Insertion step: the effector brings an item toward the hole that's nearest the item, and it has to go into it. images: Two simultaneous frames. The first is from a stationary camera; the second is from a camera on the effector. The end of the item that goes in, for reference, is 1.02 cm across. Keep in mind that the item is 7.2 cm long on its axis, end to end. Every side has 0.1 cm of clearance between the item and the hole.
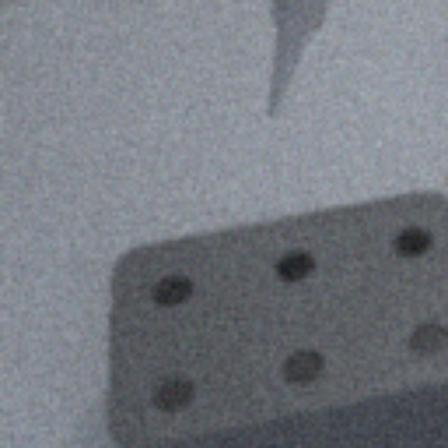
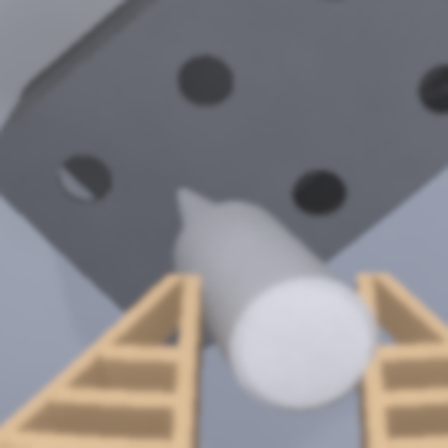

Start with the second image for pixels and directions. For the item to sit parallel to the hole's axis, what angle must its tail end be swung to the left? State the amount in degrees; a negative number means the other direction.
+11
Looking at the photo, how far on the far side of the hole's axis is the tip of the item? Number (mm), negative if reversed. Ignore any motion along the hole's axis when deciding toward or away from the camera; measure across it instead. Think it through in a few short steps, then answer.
The second image: tip at x=183, y=194, hole at x=205, y=81
The first image: tip at x=271, y=115, hole at x=294, y=266
Let g be the gap along the axis, d the offset away from the second image's camera, and s the offset to the right in the second image
s ≈ -0.3 mm
In the second image it looks 18.8 mm out along the axis: 0.35 g + 0.94 d = 18.8
In the first image it looks 41.3 mm out along the axis: 0.64 g - 0.41 d - 0.65 s = 41.3
Solving: g = 62.2 mm, d = -3.2 mm
Answer: -3.2
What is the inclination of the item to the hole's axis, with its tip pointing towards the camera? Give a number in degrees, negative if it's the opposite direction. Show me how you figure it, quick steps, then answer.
Tip at x=183, y=194
50 mm back along its center line: x=255, y=285
If it were straight, that would be at x=151, y=370
The difference has a component of 88.5 px nearer to the camera
At about 6.87 px/mm, that's 88.5 / 6.87 = 12.9 mm
Its tail end leans asin(12.9 / 50) = 15° that way, so its tip points further from the camera
Answer: -15
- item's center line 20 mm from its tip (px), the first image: x=285, y=62
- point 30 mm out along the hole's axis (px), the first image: x=280, y=199
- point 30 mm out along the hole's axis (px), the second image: x=196, y=135
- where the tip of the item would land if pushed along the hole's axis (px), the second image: x=206, y=68
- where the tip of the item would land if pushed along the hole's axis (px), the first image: x=301, y=259
